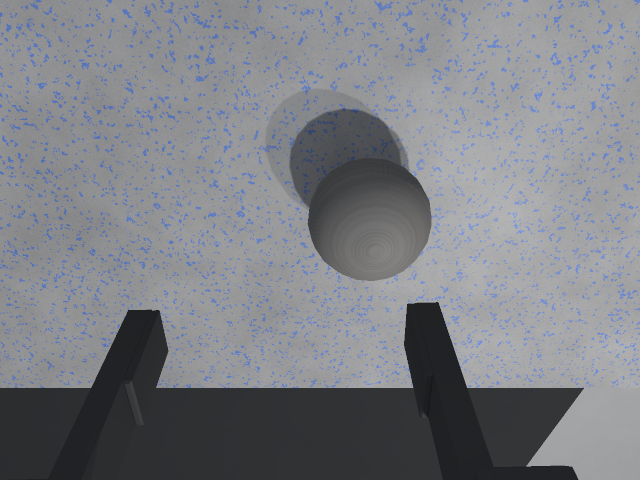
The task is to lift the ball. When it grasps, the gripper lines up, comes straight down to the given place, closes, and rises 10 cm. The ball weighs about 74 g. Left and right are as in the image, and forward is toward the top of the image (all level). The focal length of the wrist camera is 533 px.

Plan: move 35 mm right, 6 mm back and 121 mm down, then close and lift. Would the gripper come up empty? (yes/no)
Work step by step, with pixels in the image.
Open fingertips: (303, 170) and (439, 166)
Their height above the table: 37 mm
Way in: clear.
The fingers overlap it by 14 mm from their tips.
They meet a corner or a slope.
That's too steep for friction to hold.
Answer: yes

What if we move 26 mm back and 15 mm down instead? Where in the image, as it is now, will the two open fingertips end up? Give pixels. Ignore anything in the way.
(188, 363) and (391, 358)

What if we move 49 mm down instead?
(198, 236) and (383, 231)

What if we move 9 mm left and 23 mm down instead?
(153, 281) and (364, 276)

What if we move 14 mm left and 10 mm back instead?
(117, 357) and (349, 351)

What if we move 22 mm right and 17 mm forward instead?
(242, 276) and (498, 269)

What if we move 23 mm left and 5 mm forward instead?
(71, 315) and (317, 309)

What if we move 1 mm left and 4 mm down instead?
(163, 320) and (398, 314)
